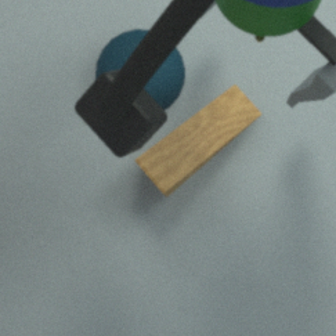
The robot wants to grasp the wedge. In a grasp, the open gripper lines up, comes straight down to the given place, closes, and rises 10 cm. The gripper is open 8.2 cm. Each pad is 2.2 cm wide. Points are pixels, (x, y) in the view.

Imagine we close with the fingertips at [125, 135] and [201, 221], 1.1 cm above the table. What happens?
It's held firmly, and lifts cleanly.
